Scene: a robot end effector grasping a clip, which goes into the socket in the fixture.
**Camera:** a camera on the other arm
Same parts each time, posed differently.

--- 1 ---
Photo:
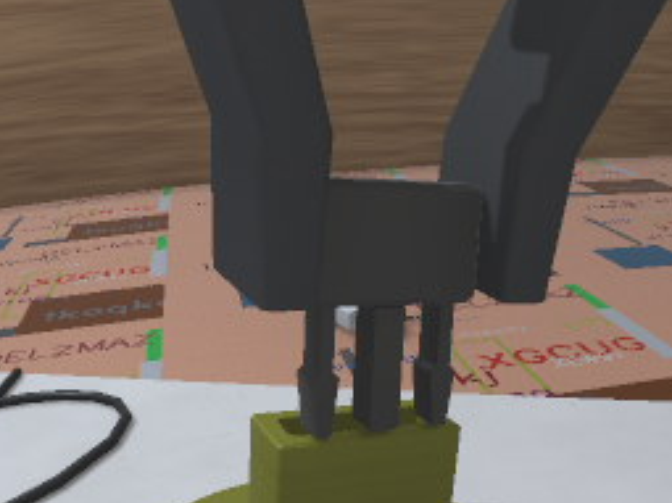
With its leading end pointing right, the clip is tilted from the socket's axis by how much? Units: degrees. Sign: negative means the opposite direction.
+2
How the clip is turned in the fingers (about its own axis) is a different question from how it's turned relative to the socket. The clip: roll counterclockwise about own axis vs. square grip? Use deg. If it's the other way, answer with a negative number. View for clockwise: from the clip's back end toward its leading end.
0
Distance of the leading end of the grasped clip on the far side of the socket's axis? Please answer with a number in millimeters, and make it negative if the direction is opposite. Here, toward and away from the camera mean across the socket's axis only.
-5
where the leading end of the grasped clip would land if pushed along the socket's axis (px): [374, 433]

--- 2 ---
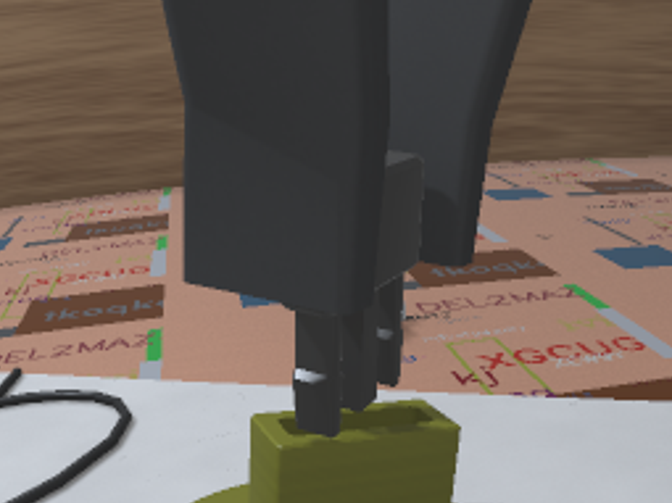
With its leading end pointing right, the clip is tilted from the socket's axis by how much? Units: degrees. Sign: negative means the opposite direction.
+3
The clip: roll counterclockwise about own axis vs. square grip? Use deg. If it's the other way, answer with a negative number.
-3
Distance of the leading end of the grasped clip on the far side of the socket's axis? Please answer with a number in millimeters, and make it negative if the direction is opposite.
-2
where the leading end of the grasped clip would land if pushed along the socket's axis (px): [348, 425]

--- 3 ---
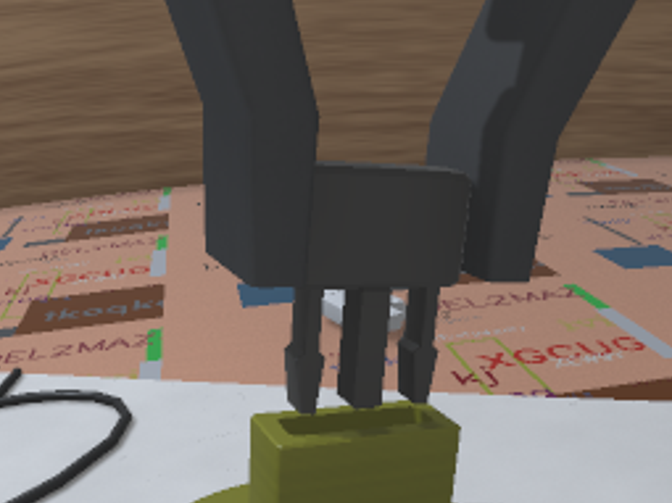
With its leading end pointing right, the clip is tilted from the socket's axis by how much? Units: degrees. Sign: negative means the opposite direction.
0
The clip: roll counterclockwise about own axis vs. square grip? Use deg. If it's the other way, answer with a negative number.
0
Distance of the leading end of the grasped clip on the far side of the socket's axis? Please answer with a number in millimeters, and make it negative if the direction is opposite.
0
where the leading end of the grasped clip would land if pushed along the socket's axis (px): [357, 420]

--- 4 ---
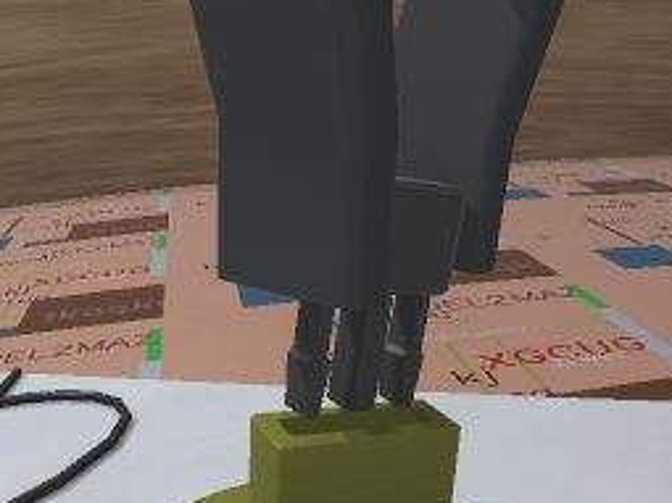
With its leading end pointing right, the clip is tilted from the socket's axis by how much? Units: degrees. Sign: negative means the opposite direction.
-4
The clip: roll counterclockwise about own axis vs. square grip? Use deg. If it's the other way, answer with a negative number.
-19
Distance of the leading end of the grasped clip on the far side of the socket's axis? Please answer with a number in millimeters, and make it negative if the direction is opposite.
+3
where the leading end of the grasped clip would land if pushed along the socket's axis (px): [349, 412]

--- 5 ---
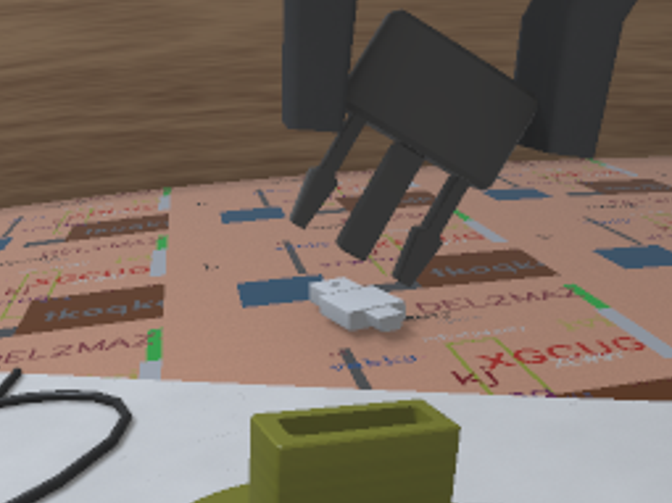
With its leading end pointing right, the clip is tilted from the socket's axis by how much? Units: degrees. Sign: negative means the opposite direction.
-24
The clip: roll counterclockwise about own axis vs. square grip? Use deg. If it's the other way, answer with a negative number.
+1
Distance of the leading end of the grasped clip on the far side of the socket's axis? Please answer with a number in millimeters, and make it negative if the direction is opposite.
+8
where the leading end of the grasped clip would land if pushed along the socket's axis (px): [337, 400]

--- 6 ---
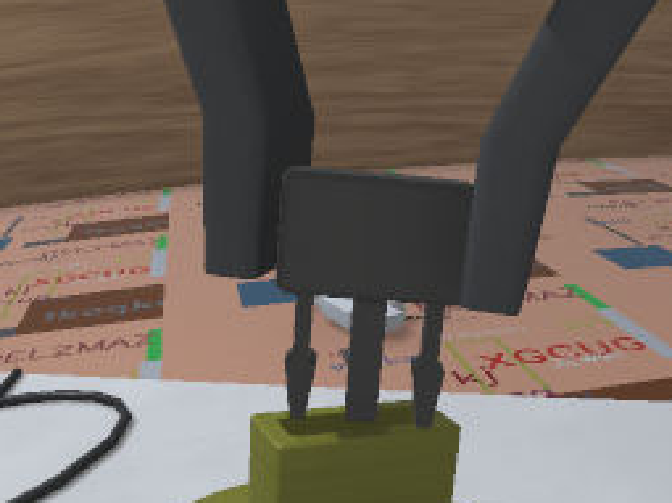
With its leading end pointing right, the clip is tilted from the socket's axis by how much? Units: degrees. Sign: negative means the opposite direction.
0
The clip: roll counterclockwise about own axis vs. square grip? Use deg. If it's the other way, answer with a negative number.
+15
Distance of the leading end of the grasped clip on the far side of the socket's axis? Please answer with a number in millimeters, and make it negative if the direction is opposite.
-3
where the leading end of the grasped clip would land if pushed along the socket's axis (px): [359, 426]

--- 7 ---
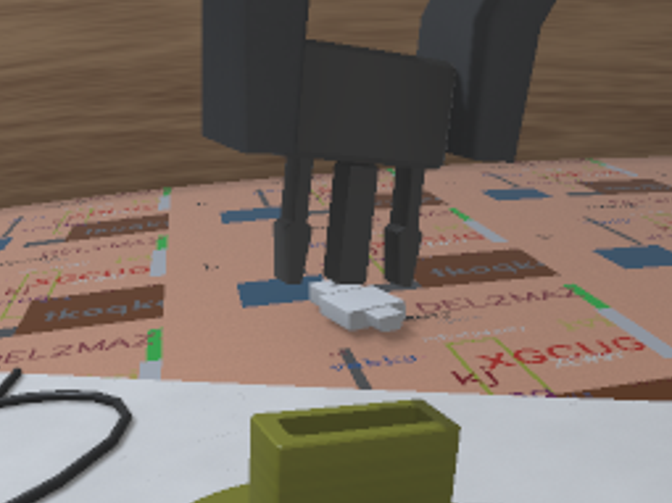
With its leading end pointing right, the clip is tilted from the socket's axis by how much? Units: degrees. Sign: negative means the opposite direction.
-1
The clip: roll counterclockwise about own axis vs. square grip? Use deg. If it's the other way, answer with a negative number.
0
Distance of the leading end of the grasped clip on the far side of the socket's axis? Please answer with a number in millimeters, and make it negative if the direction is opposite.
+8
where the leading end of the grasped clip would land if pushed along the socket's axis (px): [334, 399]

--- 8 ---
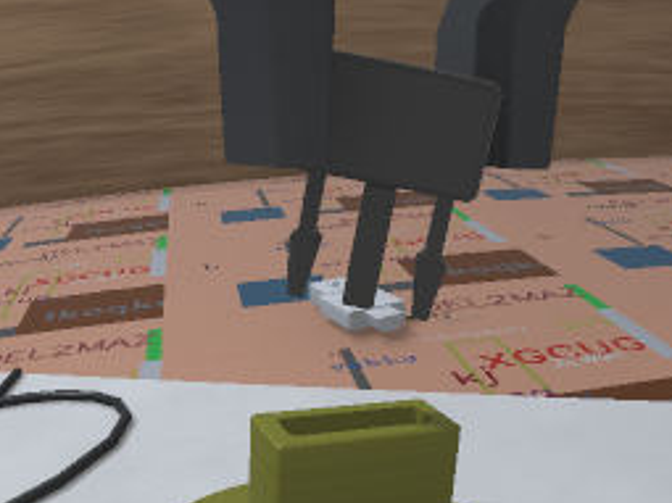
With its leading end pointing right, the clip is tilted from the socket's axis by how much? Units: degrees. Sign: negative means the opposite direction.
-6
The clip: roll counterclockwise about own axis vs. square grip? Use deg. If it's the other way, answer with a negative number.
-28
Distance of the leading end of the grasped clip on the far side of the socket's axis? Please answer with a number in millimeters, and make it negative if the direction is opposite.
+2
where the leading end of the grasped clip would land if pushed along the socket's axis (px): [348, 413]
